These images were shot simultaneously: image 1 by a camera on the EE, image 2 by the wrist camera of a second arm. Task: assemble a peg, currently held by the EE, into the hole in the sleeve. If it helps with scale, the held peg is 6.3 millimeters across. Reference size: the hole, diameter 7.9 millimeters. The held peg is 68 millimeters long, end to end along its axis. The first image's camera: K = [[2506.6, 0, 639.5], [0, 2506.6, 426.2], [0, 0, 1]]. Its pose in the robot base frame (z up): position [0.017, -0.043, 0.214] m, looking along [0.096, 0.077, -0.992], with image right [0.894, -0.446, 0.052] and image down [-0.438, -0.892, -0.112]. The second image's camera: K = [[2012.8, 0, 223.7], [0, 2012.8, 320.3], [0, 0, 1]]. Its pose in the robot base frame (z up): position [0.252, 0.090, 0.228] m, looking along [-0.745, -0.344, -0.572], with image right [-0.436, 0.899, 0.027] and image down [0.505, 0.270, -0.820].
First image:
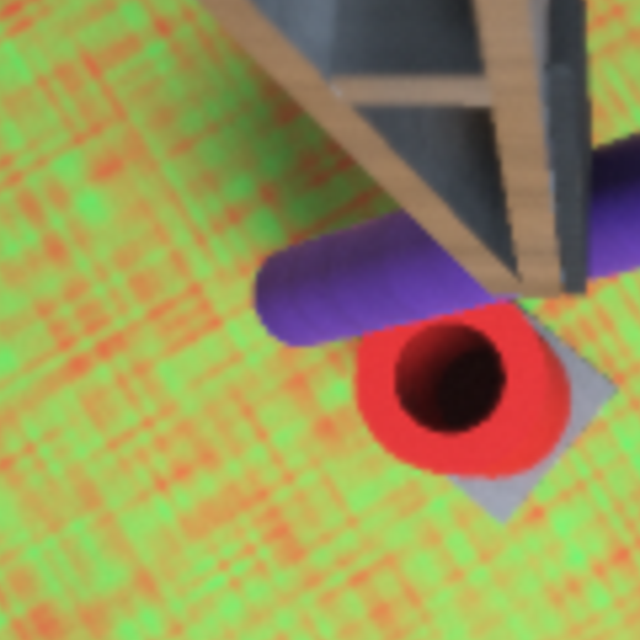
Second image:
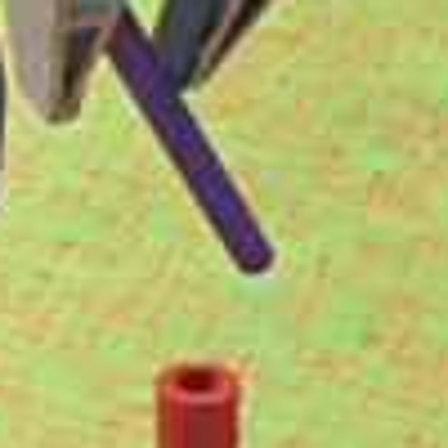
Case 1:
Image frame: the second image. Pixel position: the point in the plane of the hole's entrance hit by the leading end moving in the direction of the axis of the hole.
(250, 379)
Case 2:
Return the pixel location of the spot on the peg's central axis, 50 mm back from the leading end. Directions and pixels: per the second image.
(122, 38)
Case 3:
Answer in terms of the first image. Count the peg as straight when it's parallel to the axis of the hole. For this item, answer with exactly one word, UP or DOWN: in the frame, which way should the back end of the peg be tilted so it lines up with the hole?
DOWN
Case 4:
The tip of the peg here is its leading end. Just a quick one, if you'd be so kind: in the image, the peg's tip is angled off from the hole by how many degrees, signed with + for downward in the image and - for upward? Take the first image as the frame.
+3°
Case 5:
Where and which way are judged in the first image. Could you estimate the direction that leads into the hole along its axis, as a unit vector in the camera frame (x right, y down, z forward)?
[0.02, 0.03, 1.00]
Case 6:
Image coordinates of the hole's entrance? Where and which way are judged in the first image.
(449, 378)
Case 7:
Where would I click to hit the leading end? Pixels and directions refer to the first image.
(300, 296)
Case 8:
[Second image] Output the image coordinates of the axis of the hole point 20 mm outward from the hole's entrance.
(201, 268)
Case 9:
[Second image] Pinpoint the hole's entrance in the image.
(198, 381)
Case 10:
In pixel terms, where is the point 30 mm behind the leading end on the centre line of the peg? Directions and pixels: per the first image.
(537, 229)
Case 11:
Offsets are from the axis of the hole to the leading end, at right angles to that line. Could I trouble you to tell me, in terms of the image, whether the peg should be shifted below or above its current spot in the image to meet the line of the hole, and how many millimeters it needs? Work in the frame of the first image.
Below, 4.0 mm
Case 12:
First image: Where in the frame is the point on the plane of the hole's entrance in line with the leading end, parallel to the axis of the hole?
(346, 320)
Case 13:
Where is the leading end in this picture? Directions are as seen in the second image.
(255, 259)
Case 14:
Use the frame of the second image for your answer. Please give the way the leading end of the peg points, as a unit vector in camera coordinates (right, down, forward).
[0.37, 0.57, 0.73]
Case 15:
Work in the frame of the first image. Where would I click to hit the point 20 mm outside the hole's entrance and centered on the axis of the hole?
(419, 362)
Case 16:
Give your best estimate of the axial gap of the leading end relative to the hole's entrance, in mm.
21.2 mm
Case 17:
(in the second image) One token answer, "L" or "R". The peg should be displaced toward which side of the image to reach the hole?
L
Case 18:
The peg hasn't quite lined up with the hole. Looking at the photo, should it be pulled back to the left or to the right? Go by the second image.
It should be pulled back to the left.
